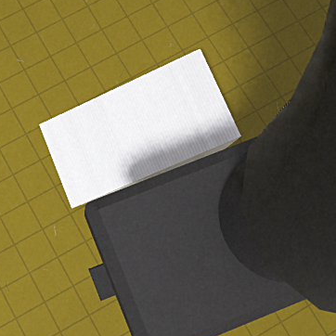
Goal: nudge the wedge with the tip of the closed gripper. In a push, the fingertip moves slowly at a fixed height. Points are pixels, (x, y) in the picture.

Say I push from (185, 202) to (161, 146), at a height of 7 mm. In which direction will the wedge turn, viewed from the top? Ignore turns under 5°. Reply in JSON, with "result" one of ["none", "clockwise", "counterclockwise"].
{"result": "none"}
